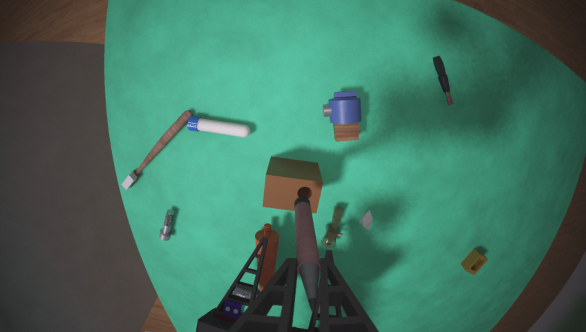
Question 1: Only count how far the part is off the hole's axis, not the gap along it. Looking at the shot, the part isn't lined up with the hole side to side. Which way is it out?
Left
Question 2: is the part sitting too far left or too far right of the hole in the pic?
too far left
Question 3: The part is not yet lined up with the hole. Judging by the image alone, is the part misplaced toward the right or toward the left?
Toward the left
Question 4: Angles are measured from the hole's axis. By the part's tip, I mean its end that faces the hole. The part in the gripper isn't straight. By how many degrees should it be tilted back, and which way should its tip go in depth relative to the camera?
2°, tip toward the camera
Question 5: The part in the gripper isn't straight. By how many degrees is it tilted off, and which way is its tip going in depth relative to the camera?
2°, tip away from the camera
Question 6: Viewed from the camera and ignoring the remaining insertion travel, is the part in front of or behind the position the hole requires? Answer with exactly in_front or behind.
in_front
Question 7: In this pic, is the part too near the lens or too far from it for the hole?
Too near
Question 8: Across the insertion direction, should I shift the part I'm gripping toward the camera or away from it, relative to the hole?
I should shift it away from the camera.
